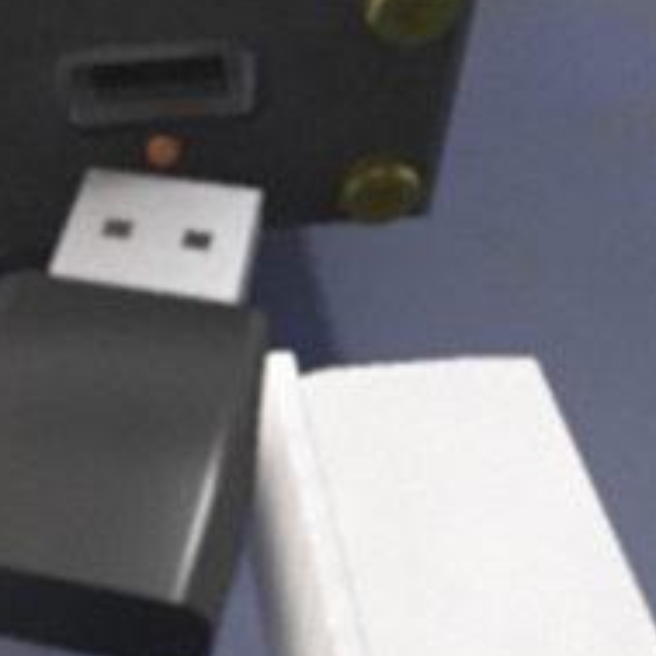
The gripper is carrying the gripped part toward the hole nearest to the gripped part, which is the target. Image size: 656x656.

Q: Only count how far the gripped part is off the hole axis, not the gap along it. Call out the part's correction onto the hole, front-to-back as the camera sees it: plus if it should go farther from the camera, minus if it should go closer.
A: -5.6 mm
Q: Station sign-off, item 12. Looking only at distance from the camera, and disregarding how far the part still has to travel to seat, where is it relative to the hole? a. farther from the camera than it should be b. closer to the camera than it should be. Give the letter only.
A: a
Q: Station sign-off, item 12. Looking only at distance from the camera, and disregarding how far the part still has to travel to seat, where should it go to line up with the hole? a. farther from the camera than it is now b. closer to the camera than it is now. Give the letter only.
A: b
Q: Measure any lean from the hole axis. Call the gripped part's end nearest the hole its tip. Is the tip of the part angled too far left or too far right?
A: Too far right
